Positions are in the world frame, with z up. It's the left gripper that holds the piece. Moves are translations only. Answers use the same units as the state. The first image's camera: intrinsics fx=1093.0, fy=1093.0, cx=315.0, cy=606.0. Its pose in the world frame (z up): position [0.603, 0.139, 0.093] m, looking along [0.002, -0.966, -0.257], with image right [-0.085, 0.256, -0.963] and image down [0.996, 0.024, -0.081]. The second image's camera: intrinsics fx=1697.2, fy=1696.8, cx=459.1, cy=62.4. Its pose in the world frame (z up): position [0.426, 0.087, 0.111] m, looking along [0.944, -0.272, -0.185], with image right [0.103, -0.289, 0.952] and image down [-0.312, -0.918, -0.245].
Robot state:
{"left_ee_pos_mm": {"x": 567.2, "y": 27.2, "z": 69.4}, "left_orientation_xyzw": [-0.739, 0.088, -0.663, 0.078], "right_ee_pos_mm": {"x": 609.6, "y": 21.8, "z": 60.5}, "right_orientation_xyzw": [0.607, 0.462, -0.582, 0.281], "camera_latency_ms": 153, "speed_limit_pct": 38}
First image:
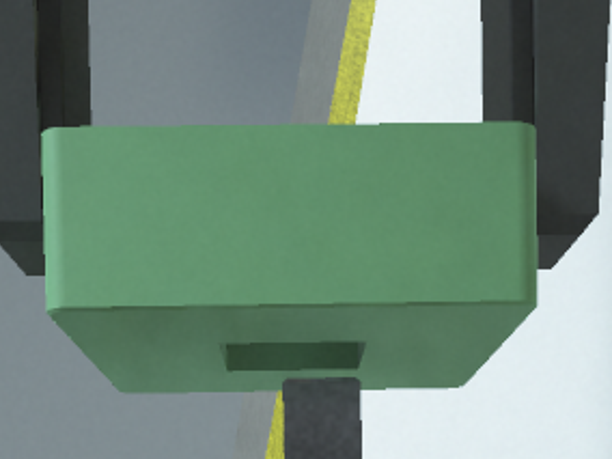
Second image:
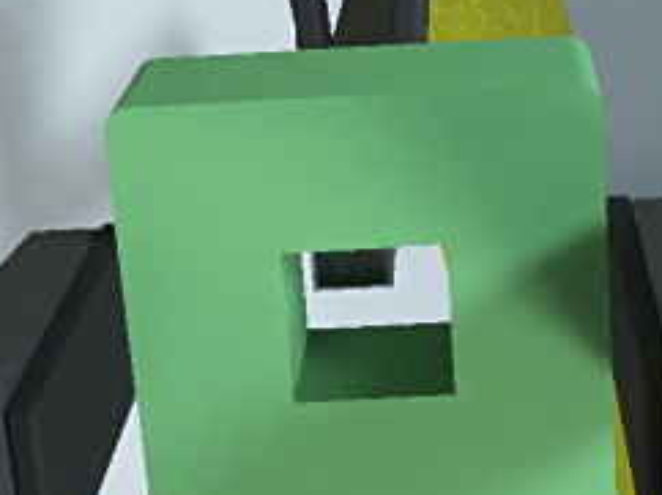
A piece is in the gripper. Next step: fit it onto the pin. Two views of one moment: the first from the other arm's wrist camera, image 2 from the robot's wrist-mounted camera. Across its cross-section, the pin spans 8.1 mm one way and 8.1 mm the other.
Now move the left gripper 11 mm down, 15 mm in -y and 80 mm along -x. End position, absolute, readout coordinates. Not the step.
{"x": 487.2, "y": 12.2, "z": 58.4}
